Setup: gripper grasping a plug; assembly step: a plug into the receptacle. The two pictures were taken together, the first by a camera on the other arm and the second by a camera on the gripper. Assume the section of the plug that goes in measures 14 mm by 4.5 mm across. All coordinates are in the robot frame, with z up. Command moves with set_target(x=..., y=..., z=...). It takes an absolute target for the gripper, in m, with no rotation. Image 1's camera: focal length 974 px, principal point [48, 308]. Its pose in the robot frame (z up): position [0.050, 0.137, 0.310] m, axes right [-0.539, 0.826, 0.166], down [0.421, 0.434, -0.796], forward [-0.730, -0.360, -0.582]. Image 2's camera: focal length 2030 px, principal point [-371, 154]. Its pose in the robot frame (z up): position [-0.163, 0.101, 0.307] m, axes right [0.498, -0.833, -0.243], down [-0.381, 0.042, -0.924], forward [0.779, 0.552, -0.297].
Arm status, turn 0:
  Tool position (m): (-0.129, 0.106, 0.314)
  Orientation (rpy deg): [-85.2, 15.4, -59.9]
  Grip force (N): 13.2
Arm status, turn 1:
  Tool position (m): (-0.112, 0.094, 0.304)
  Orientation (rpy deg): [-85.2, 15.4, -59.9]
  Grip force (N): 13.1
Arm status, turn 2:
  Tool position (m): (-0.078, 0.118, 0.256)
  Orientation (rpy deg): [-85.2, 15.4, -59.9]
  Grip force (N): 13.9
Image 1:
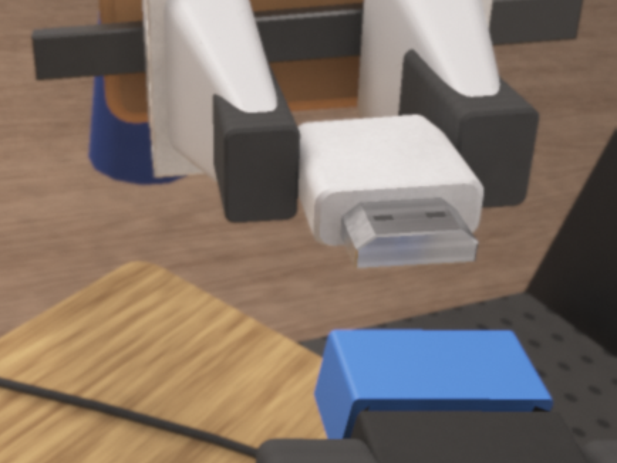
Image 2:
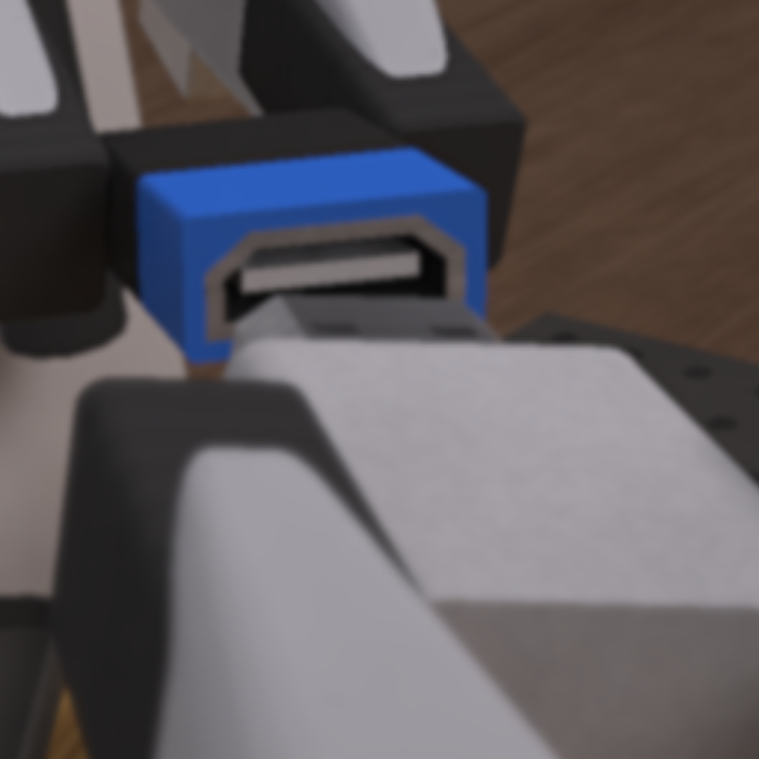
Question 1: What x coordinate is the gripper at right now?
-0.078 m
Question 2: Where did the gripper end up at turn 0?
(-0.129, 0.106, 0.314)
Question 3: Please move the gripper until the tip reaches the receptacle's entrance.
set_target(x=-0.061, y=0.124, z=0.252)
